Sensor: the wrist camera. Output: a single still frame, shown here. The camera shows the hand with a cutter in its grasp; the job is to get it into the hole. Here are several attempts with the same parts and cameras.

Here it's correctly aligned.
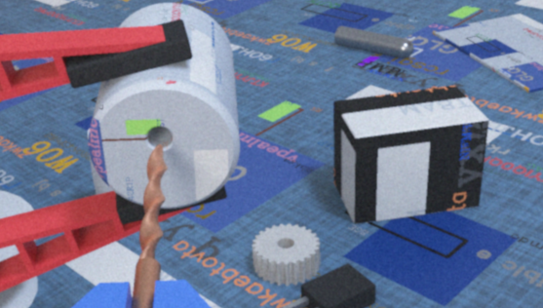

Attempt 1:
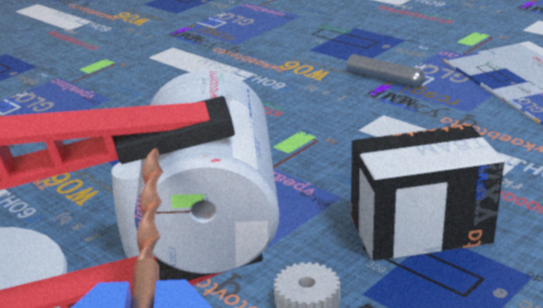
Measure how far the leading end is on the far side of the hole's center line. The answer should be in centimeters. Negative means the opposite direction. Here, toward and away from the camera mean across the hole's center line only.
-1.63
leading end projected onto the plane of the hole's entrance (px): (154, 150)
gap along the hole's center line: 0.26 cm

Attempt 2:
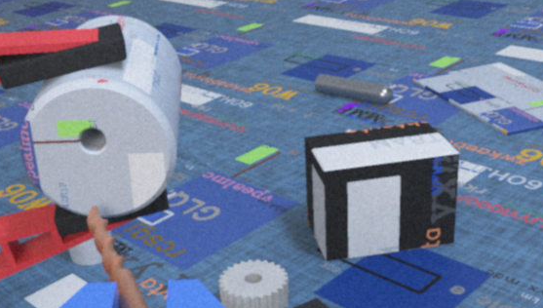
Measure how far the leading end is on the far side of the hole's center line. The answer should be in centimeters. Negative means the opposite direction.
1.60
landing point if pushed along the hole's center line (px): (96, 205)
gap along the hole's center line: 0.40 cm

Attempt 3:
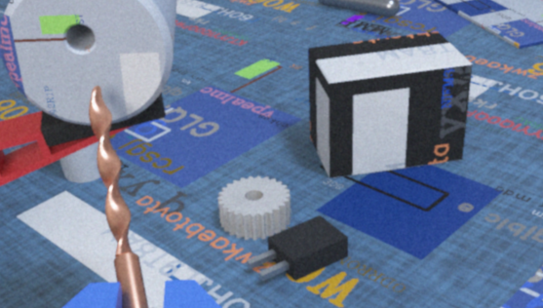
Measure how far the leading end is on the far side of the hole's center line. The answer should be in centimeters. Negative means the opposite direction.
0.79
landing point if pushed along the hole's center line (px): (99, 81)
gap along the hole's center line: 0.50 cm

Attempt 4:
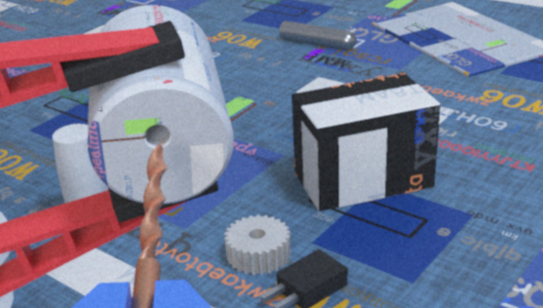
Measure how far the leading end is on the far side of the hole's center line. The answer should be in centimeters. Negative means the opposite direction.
-0.29
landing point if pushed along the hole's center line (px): (155, 126)
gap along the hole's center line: 1.15 cm

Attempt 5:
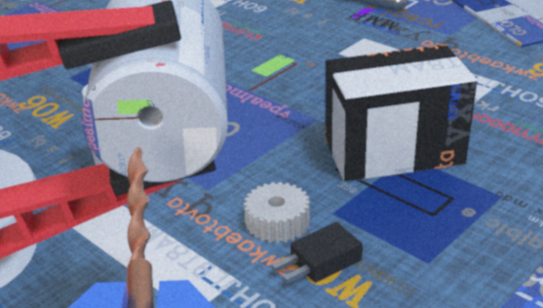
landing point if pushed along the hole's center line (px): (141, 117)
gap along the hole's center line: 1.46 cm

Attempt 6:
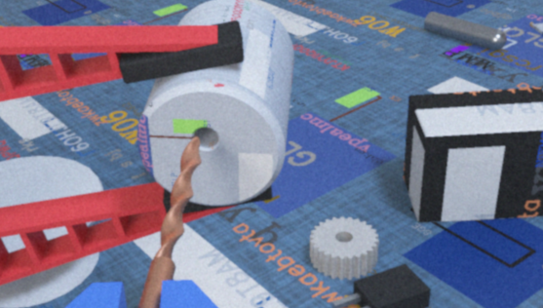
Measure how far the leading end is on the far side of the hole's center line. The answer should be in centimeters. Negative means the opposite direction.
-0.33
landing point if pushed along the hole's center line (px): (200, 125)
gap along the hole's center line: 0.80 cm

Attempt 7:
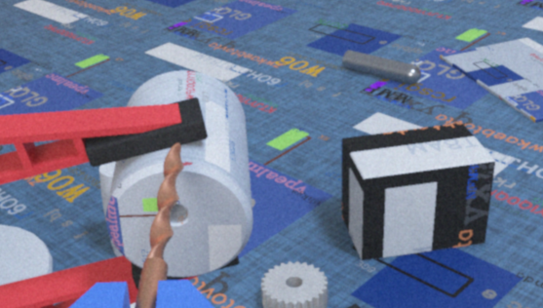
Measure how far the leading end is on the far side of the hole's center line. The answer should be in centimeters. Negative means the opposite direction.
-1.78
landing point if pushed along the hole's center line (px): (176, 150)
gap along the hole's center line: 0.02 cm
